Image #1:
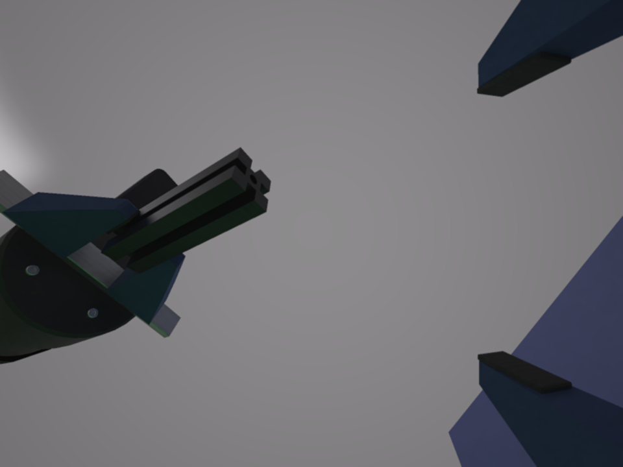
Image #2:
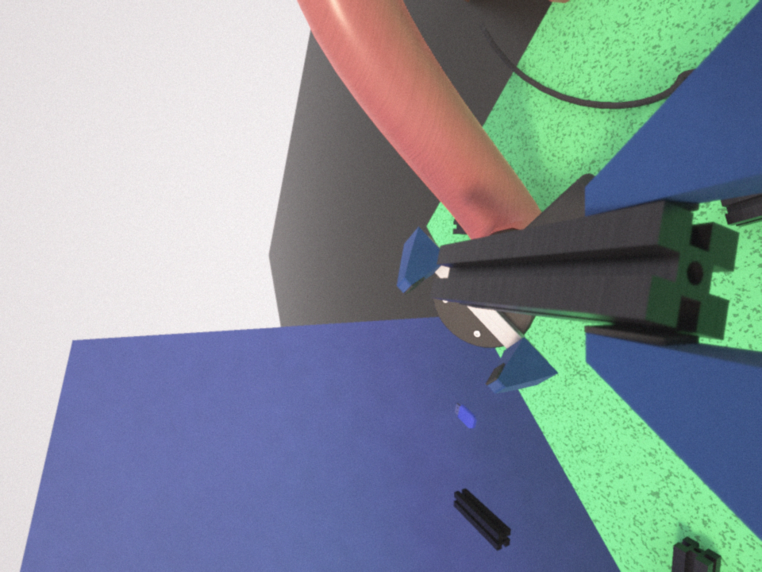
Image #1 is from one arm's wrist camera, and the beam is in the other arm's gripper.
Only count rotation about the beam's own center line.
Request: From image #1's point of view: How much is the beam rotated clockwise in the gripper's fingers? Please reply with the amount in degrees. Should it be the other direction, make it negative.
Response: -13.1
